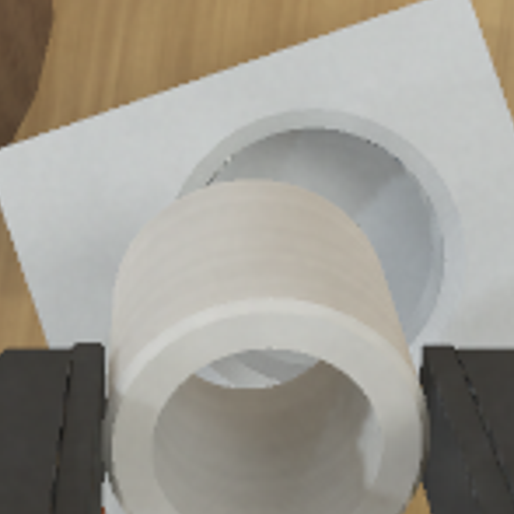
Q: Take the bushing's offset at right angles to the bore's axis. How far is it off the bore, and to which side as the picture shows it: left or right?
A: 6.0 mm to the left
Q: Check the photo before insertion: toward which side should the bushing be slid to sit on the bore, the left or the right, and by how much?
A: The right, 6.0 mm
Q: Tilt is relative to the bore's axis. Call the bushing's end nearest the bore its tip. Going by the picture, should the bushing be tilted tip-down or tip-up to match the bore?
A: tip-down
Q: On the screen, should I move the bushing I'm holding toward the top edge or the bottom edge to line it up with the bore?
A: top
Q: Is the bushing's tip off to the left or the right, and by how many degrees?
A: The left, 5°
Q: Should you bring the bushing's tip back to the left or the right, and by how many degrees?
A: The right, 5°
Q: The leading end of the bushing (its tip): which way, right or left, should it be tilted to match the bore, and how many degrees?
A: Right, 5°
